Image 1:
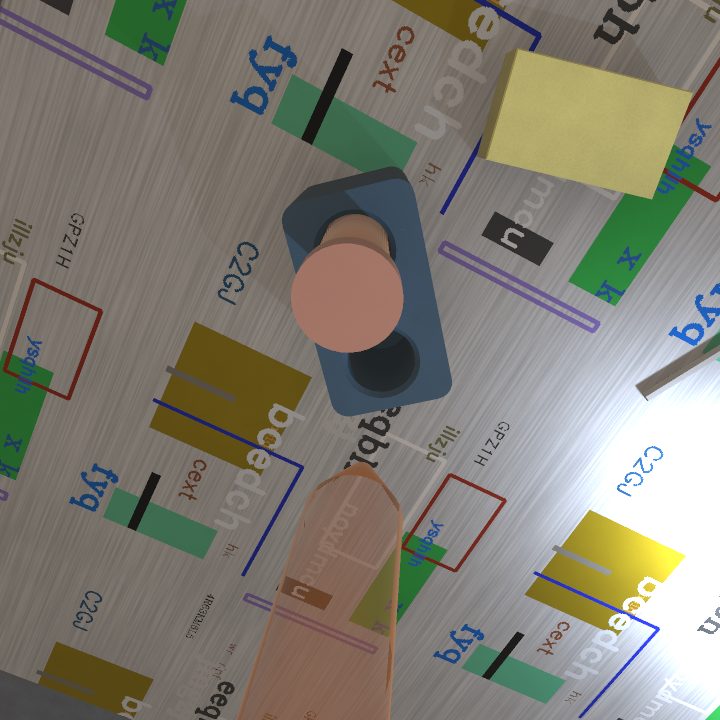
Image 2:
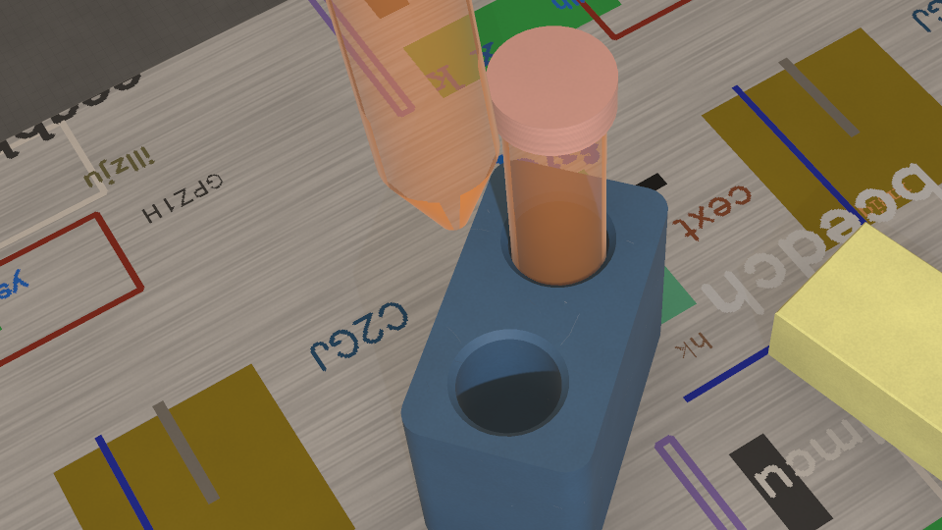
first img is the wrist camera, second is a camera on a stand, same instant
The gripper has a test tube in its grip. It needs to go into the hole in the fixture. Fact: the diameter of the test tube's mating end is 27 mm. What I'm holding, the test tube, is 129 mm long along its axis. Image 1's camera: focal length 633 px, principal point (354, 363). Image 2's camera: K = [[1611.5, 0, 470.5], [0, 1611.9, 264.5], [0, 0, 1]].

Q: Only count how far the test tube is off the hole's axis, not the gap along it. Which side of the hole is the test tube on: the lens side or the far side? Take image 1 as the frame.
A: the far side

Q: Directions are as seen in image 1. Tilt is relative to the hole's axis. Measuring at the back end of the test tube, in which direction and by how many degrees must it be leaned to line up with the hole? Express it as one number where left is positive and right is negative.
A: -4.6°

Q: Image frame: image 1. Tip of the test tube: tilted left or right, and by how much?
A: Right by 4.6°

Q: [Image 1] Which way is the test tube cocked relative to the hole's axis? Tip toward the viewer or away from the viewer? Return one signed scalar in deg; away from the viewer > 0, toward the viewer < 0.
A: -0.5

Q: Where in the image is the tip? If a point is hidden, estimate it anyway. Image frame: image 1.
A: (361, 471)

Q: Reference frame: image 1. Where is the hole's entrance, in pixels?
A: (381, 362)

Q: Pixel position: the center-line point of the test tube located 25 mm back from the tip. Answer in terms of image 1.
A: (352, 519)

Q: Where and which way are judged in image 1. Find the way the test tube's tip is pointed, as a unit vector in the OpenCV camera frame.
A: [0.11, -0.36, 0.92]

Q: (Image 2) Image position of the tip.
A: (454, 218)

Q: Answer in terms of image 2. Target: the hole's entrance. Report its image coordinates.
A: (508, 381)

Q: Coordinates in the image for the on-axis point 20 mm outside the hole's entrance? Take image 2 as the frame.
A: (504, 344)

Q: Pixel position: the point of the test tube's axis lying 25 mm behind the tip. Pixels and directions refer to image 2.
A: (436, 148)

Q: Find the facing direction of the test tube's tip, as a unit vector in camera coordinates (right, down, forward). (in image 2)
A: [0.14, 0.57, 0.81]

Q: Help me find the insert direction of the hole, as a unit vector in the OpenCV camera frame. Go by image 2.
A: [0.07, 0.54, 0.84]

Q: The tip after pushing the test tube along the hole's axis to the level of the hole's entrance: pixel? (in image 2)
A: (476, 387)

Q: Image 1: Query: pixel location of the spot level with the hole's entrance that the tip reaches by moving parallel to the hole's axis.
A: (365, 374)

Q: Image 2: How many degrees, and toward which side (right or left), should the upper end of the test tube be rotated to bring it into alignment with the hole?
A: 3.9° to the right

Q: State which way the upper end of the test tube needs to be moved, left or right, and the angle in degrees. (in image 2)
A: Right, 3.9 degrees

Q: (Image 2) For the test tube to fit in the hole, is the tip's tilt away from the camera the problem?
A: No

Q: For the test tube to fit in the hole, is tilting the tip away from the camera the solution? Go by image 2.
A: Yes

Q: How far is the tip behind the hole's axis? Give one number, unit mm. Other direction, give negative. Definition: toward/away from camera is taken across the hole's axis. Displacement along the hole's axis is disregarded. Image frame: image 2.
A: -0.5
